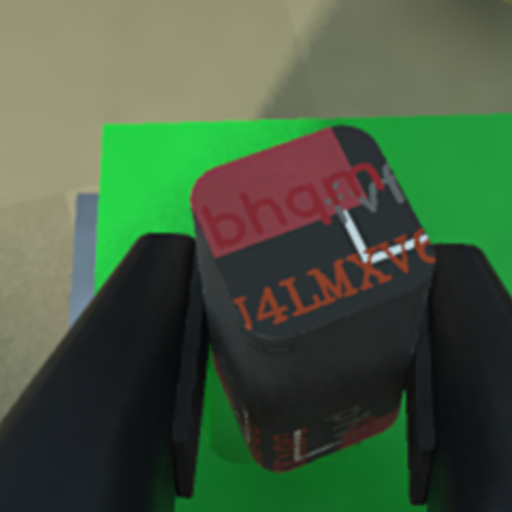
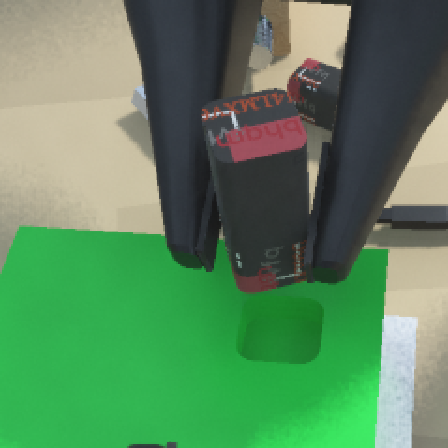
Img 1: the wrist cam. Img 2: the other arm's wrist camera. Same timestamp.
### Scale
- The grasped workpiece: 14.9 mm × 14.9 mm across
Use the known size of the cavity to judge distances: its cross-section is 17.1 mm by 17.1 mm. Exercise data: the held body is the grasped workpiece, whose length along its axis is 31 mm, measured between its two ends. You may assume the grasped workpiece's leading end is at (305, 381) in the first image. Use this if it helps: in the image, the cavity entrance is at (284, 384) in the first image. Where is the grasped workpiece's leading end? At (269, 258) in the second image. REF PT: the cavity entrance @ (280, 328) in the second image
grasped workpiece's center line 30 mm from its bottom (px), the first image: (311, 231)
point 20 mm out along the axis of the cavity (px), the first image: (280, 311)
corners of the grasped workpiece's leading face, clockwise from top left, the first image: (204, 343), (345, 289), (410, 421), (262, 482)
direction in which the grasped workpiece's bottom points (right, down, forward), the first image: [-0.04, 0.47, 0.88]
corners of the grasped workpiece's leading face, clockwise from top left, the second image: (222, 239), (296, 222), (316, 278), (239, 297)
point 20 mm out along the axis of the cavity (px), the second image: (275, 259)
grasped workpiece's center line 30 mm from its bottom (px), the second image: (253, 128)
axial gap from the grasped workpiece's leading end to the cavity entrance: 14.7 mm
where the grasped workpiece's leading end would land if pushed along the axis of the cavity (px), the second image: (273, 308)
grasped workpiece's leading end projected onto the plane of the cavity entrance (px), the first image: (306, 429)
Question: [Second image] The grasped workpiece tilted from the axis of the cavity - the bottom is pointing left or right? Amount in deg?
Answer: right, 1.3 degrees
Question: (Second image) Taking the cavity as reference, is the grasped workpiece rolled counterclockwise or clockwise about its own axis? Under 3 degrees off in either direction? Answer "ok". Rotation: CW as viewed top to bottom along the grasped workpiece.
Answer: counterclockwise
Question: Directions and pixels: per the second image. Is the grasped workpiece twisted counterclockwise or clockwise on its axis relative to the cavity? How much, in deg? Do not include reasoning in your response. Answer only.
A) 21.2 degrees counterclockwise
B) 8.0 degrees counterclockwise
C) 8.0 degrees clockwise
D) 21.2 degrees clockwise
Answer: A
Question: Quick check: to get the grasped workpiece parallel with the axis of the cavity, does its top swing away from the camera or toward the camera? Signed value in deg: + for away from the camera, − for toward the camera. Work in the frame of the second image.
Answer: 1.2
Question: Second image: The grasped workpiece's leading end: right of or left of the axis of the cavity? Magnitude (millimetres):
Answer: left, 1.2 mm
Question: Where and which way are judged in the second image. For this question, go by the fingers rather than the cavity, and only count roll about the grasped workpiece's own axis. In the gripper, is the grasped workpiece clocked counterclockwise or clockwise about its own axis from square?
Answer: counterclockwise
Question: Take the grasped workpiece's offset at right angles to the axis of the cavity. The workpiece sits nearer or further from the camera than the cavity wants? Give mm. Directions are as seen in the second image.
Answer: Further, 5.4 mm.
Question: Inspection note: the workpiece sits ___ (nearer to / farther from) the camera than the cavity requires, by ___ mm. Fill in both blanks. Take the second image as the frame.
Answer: Farther from, 5.4 mm
